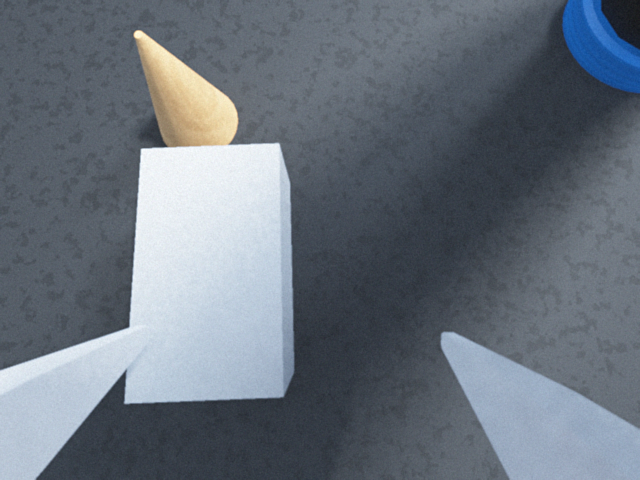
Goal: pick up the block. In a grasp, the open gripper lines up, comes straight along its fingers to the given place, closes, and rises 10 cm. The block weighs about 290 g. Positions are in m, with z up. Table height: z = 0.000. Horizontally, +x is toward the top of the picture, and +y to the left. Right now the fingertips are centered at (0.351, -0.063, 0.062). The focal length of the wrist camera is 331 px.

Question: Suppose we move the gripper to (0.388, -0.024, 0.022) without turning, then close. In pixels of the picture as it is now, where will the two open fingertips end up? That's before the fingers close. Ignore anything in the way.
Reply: (120, 249) and (329, 253)

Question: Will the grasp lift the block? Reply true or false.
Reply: true

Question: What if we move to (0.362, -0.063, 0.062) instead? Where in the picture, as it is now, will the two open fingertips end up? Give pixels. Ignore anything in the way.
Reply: (152, 300) and (439, 306)

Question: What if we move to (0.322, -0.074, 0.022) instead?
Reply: (211, 388) and (438, 394)
